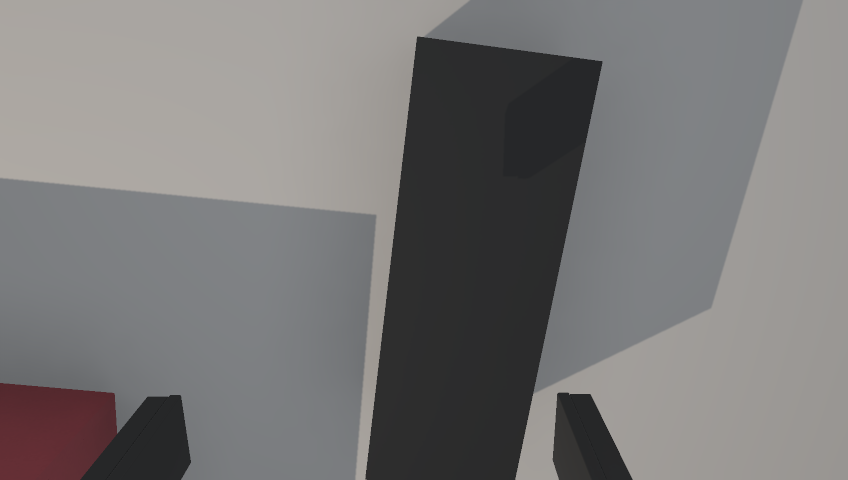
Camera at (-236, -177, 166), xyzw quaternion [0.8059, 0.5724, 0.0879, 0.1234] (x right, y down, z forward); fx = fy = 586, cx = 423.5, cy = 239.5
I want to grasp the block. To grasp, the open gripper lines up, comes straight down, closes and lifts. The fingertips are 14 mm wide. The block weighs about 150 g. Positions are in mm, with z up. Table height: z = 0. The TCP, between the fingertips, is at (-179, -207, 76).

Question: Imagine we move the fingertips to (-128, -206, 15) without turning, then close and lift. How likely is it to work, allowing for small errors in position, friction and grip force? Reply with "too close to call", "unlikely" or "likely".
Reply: likely

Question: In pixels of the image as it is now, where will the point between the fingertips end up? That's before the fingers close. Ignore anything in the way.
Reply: (451, 440)

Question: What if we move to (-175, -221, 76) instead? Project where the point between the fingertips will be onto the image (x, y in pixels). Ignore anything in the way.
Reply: (304, 465)

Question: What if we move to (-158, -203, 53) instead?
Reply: (429, 435)
